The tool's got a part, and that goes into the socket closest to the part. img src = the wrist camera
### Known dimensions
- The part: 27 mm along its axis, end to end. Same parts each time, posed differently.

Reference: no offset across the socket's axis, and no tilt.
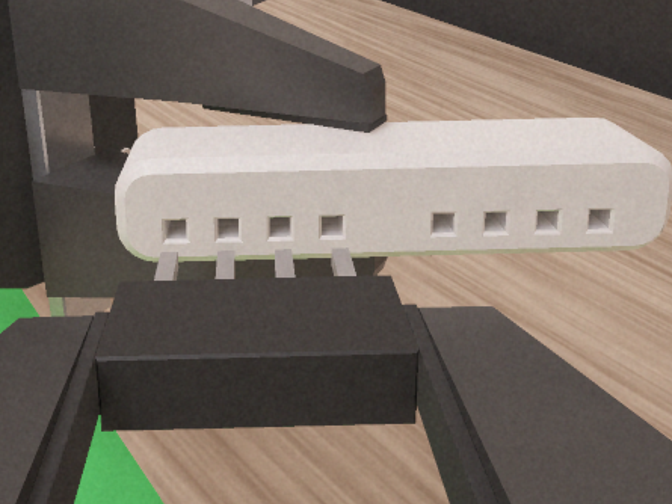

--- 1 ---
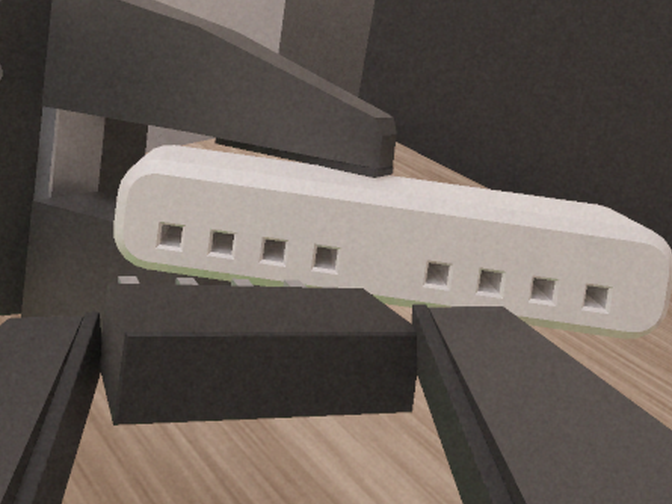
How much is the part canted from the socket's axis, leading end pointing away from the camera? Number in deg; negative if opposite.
4.5
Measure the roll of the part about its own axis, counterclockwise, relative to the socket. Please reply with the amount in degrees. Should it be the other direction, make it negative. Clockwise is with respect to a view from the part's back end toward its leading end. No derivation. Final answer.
0.1
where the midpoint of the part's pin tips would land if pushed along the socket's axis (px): [217, 264]

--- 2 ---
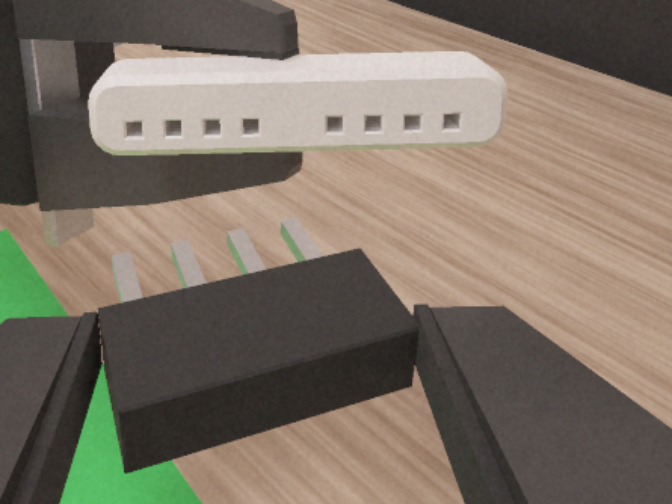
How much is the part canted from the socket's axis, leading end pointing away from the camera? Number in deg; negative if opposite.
-6.1
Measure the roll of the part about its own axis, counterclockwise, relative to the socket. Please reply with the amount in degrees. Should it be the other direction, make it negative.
0.0
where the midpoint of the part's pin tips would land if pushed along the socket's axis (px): [220, 129]

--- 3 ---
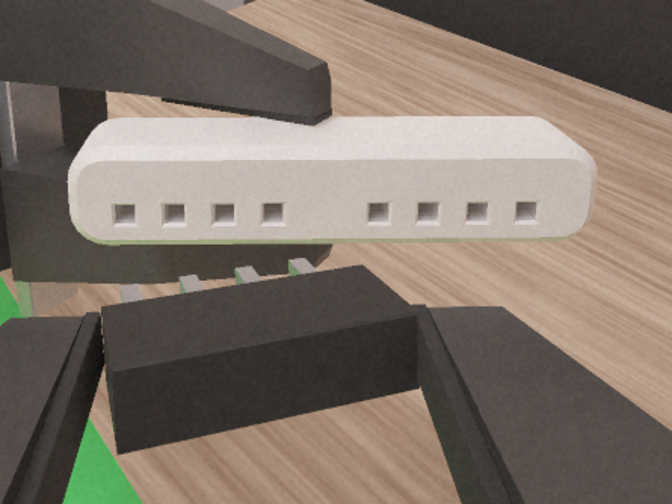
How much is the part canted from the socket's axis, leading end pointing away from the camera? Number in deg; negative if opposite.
10.5
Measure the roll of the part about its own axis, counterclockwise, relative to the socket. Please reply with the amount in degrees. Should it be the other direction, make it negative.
1.1
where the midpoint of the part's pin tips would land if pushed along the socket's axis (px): [220, 227]

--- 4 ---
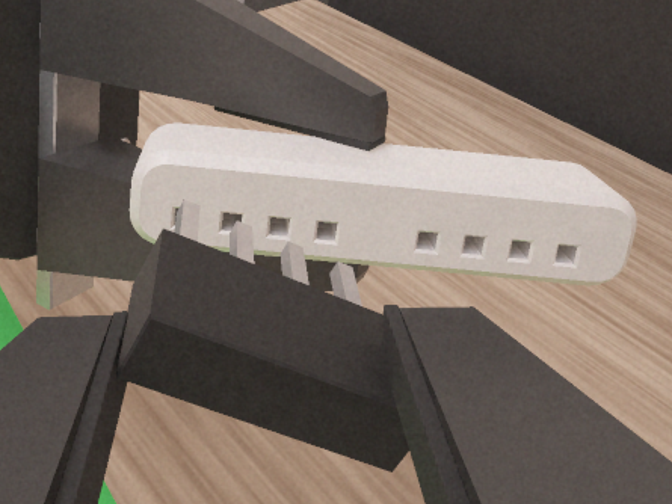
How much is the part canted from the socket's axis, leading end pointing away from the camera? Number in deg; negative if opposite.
-8.7
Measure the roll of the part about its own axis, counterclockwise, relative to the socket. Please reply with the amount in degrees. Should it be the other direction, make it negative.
-20.2
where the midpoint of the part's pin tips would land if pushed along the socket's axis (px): [263, 189]

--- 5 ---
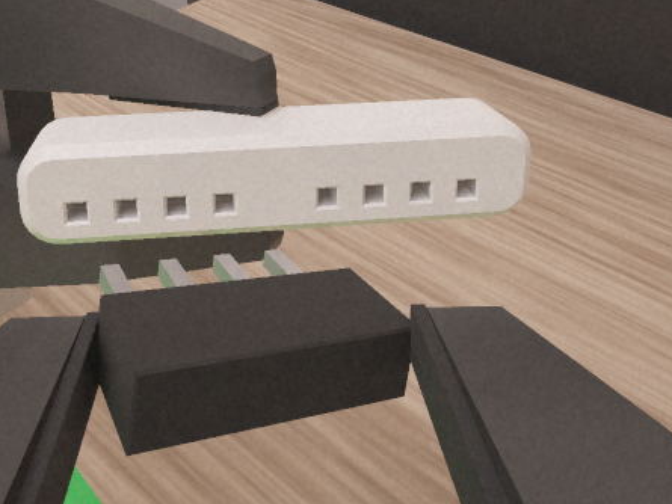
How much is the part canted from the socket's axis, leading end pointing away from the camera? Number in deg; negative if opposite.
1.6
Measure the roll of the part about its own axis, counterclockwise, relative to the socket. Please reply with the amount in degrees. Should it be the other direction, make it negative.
-9.3
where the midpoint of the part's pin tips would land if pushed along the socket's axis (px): [193, 207]

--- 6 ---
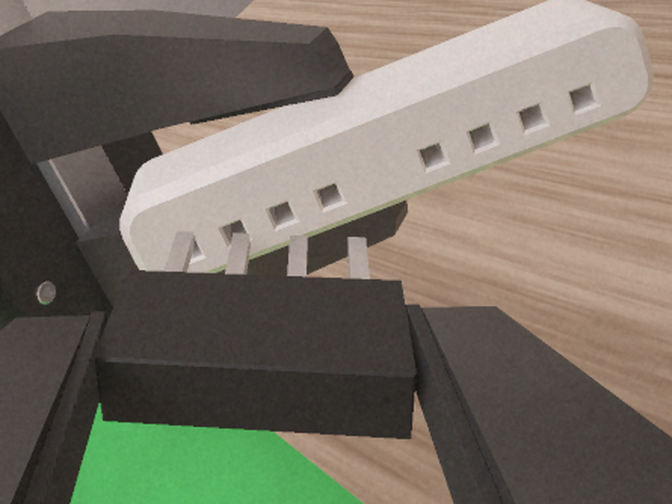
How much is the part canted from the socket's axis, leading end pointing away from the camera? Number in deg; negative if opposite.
-6.1
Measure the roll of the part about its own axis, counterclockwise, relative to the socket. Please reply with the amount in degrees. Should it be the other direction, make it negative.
-21.4
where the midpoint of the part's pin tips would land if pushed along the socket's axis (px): [266, 204]

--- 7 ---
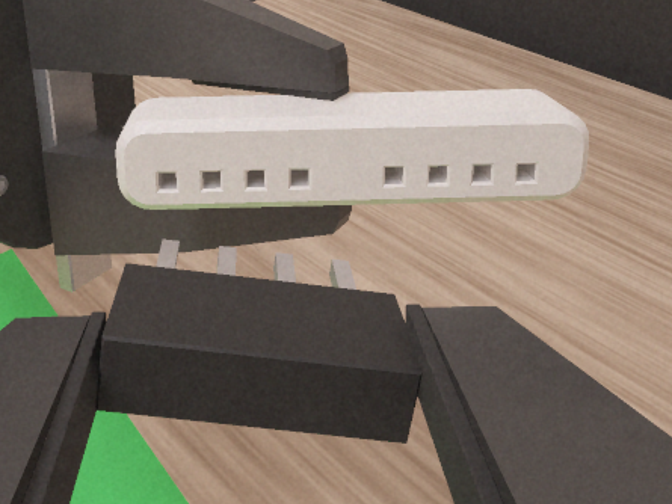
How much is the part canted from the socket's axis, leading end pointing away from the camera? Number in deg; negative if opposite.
0.0
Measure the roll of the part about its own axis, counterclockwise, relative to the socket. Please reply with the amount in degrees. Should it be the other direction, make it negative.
-8.9
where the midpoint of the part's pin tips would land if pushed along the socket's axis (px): [253, 177]
